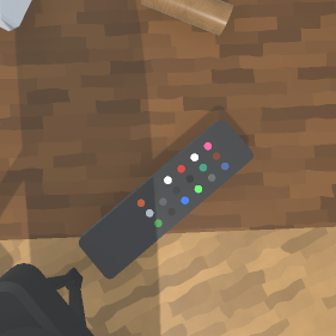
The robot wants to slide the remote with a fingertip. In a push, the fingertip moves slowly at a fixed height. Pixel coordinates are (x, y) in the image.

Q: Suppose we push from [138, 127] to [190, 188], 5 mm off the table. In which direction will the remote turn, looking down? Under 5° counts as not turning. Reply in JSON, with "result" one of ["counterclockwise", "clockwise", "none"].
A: {"result": "clockwise"}
